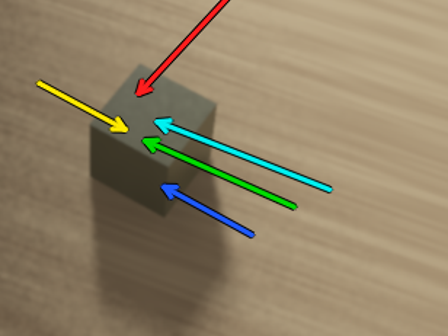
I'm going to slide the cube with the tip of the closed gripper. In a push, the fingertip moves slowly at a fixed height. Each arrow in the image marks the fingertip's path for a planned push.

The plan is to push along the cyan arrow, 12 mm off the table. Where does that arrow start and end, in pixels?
From [329, 189] to [157, 121]

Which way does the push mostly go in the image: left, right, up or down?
left

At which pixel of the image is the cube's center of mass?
[152, 140]

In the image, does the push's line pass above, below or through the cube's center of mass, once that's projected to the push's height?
Above it

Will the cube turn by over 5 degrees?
Yes
